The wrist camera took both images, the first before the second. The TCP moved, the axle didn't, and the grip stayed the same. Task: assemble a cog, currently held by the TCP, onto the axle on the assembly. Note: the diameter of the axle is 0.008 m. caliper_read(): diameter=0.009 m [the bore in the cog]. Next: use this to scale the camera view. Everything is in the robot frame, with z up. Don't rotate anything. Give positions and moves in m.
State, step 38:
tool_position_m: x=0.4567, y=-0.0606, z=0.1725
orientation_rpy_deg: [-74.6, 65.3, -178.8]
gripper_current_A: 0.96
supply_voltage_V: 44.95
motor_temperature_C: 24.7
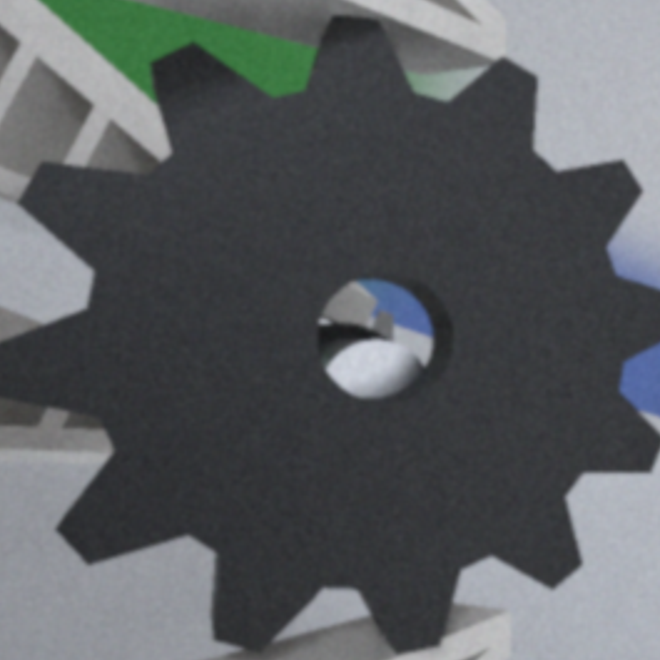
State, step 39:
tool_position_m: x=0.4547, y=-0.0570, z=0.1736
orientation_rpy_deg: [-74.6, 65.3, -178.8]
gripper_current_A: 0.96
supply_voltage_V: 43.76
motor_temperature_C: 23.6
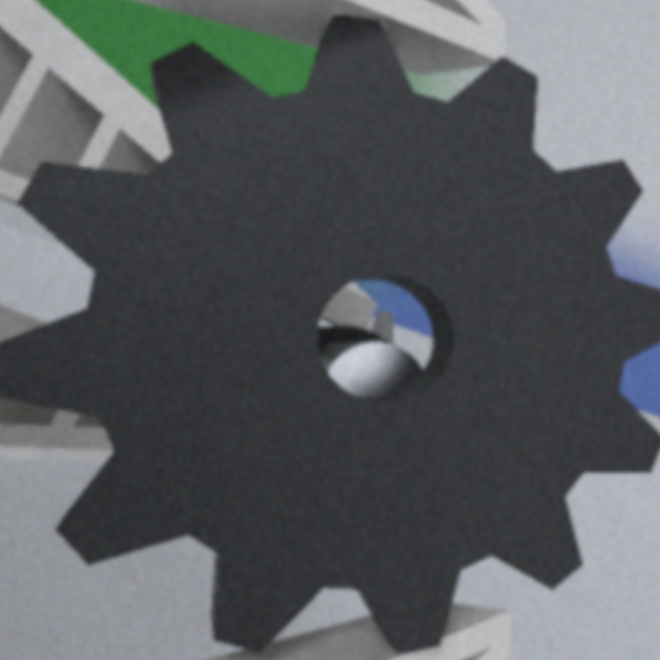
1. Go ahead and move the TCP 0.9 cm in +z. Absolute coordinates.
x=0.4547, y=-0.0570, z=0.1826
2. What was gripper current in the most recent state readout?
0.96 A
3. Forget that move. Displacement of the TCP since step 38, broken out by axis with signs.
x=-0.0020, y=0.0036, z=0.0011
